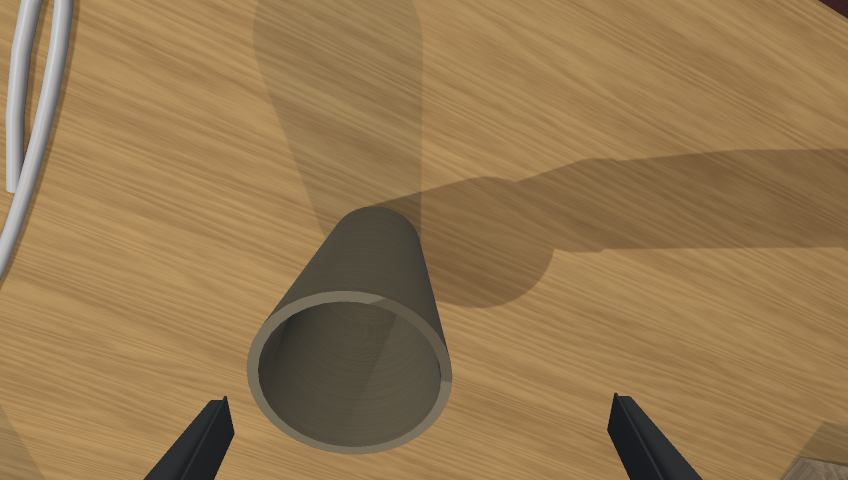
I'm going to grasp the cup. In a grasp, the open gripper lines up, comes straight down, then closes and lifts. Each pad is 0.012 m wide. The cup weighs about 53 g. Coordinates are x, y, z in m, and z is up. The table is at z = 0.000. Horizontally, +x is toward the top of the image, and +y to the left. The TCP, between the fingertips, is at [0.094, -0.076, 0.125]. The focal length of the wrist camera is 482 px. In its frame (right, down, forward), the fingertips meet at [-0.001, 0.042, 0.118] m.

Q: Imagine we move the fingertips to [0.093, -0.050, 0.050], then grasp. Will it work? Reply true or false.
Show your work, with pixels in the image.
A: Open fingertips: [233, 272] and [473, 270]
Their height above the table: 0.050 m
Way in: clear.
The fingers overlap it by 0.047 m from their tips.
Width at the pads: 0.059 m
Once gripped, the pads press on it about 10° from head-on.
Weight: about 53 g
Center of mass: [366, 297], 0.014 m horizontally from the middle of where it's gripped
The pads can hold that.
Answer: true
